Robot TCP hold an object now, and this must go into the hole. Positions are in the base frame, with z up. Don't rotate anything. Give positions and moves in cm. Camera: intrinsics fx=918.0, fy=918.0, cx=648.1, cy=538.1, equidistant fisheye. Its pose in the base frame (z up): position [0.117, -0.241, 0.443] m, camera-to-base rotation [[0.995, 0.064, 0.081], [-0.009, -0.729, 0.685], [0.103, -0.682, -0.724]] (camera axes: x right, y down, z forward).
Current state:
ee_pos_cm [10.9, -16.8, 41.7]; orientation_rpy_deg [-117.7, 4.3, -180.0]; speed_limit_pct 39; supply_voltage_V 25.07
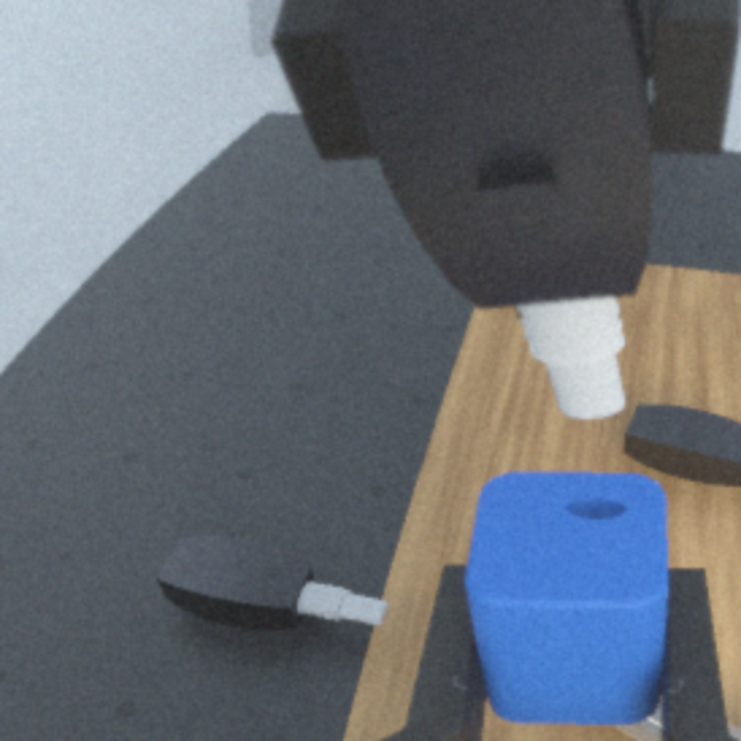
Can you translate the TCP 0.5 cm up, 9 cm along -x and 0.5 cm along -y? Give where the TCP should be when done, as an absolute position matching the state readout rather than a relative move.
[1.9, -17.3, 42.2]
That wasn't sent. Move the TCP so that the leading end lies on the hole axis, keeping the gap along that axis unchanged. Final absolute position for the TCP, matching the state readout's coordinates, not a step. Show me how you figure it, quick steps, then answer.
Now at [10.9, -16.8, 41.7]
Move by [0.0, 0.2, 0.0]
x: 10.9 + 0.0 = 10.9
y: -16.8 + 0.2 = -16.6
z: 41.7 + 0.0 = 41.7
Final answer: [10.9, -16.6, 41.7]
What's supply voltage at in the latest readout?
25.07 V
